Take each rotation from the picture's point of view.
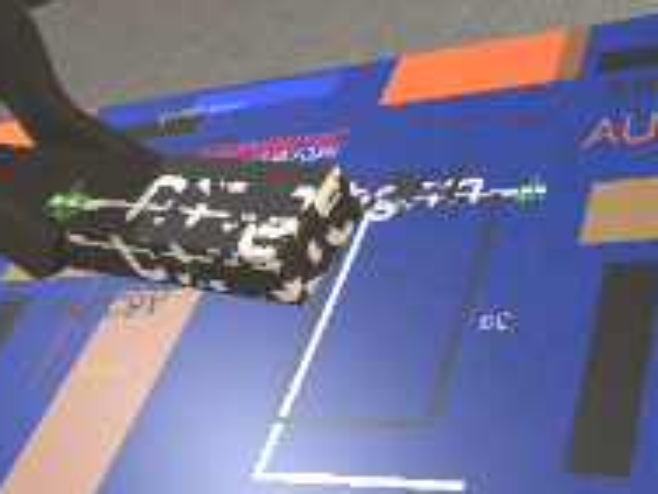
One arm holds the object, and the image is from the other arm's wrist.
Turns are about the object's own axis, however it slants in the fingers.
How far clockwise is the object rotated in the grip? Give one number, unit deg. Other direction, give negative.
-19
